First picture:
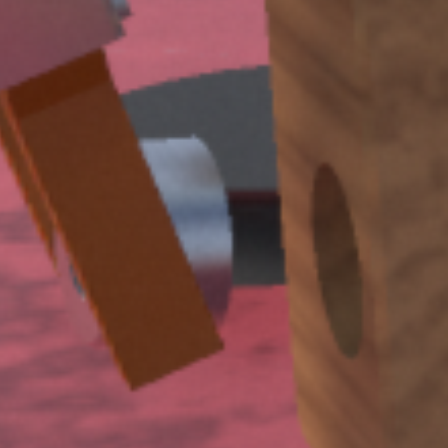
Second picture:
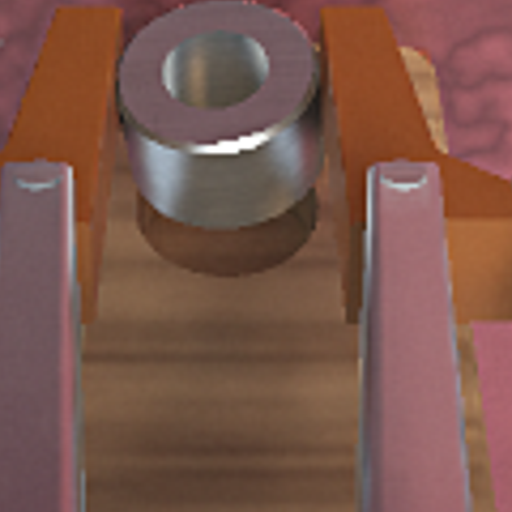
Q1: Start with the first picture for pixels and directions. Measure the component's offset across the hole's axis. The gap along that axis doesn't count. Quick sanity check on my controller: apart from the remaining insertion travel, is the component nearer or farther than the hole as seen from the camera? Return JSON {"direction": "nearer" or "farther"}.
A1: {"direction": "nearer"}
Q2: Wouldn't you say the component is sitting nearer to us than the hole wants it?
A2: Yes
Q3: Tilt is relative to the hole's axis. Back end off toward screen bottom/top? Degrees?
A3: Toward screen top, 3°
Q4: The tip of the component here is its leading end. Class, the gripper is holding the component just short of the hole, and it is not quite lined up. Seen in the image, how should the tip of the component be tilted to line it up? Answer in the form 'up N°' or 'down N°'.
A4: up 3°
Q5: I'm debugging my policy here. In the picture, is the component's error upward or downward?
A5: Upward
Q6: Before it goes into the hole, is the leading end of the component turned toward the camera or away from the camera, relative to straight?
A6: away
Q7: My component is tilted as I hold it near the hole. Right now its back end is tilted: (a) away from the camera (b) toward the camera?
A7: b
